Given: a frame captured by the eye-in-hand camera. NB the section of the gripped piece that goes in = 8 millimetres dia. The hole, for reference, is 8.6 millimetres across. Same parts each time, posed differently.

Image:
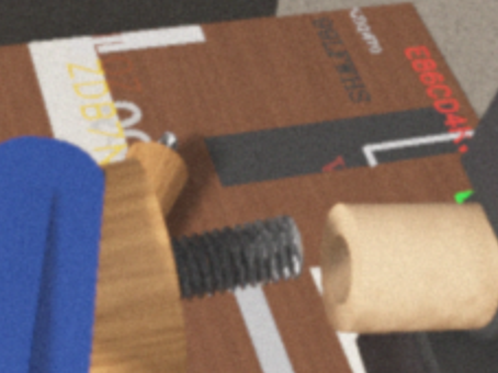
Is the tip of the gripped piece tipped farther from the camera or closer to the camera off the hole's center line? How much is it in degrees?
Closer, 1 deg

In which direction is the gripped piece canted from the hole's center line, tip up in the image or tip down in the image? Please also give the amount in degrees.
Up, 10 deg

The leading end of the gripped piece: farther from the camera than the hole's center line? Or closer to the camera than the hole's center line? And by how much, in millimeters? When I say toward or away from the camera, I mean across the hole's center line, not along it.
Closer, 3.6 mm

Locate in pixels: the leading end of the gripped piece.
(293, 246)

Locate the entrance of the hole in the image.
(340, 269)

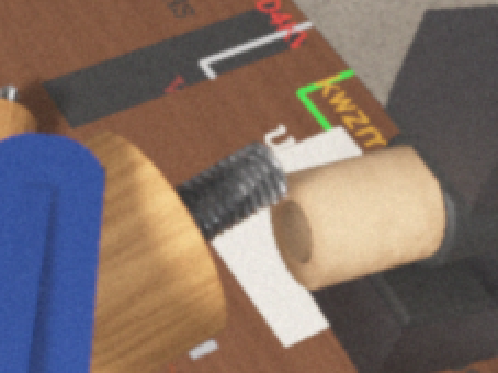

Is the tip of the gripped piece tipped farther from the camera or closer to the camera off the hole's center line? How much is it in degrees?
0 deg

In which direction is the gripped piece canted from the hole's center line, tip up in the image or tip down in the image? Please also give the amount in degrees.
Up, 16 deg

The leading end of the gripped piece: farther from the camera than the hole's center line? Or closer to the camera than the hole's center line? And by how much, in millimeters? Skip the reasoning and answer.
Closer, 10.0 mm

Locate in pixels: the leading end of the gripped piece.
(269, 169)

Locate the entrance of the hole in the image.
(296, 231)

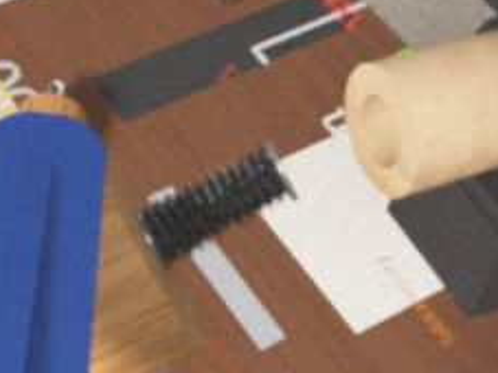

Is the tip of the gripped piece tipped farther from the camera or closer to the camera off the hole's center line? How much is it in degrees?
Closer, 21 deg

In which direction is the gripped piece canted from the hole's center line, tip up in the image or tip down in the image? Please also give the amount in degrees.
Up, 12 deg

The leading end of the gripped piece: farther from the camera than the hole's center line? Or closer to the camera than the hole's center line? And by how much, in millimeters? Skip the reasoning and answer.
Closer, 1.0 mm

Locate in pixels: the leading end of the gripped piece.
(283, 168)

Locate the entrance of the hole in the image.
(379, 131)

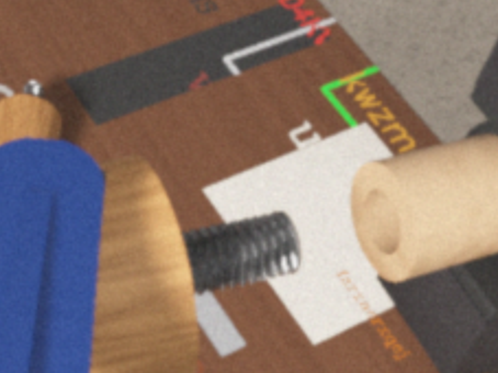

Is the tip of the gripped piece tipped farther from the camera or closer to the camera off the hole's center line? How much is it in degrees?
Closer, 3 deg

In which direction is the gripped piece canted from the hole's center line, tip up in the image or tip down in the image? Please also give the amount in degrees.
Down, 2 deg

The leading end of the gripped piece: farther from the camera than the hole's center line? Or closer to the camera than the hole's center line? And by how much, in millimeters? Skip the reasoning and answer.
Closer, 4.7 mm

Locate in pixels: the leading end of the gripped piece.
(288, 241)

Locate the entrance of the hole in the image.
(381, 222)

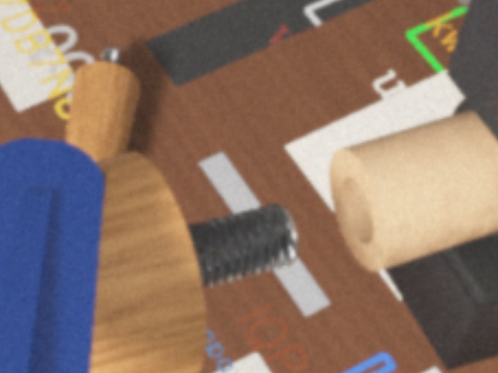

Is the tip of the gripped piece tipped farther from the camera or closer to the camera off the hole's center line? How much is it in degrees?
Farther, 7 deg

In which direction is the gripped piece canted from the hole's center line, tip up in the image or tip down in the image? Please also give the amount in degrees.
Down, 3 deg

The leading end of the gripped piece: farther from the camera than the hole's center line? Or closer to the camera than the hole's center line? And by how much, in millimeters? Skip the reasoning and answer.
Closer, 0.1 mm

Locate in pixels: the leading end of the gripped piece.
(283, 233)

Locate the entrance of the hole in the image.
(357, 210)

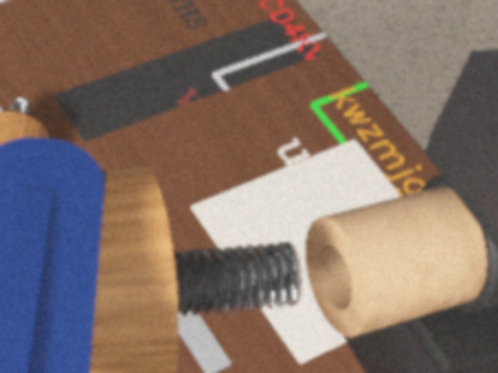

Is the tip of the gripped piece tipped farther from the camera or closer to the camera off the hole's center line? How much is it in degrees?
Closer, 7 deg

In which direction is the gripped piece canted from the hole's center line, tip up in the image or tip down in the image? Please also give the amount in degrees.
Down, 10 deg

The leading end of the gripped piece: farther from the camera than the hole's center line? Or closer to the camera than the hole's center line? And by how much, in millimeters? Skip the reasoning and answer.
Closer, 8.2 mm

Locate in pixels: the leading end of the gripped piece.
(292, 273)

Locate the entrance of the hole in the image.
(334, 277)

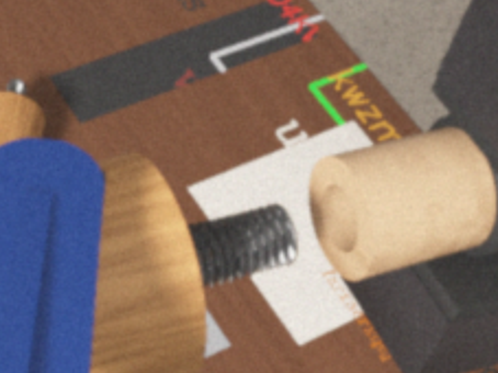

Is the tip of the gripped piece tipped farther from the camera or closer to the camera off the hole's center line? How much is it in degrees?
0 deg

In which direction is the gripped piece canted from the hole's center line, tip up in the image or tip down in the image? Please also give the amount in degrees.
0 deg

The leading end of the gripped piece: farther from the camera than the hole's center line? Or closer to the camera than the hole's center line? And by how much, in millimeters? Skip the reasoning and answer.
0.0 mm

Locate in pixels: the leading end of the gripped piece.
(283, 233)

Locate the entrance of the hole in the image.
(339, 218)

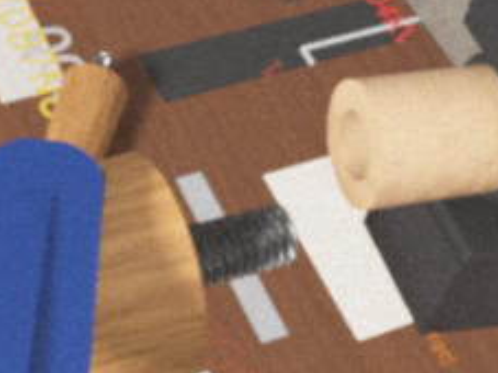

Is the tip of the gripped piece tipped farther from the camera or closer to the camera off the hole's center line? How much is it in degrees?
Farther, 5 deg

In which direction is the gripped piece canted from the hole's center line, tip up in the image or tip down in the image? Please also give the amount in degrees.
Up, 5 deg

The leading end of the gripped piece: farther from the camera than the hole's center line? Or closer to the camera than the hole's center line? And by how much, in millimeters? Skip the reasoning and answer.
Farther, 3.3 mm

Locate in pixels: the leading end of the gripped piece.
(283, 233)

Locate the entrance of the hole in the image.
(354, 145)
